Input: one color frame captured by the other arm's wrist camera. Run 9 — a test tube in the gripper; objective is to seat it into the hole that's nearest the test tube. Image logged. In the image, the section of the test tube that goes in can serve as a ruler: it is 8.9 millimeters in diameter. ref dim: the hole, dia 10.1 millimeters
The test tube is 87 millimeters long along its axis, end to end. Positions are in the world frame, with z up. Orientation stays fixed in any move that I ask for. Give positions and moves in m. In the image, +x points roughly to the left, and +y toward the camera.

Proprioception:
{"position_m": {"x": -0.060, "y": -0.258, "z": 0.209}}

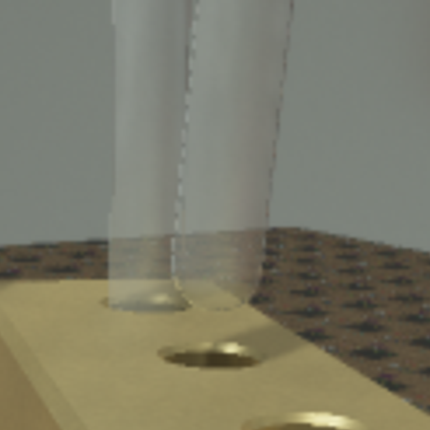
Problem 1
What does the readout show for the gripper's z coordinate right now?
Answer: 0.209 m
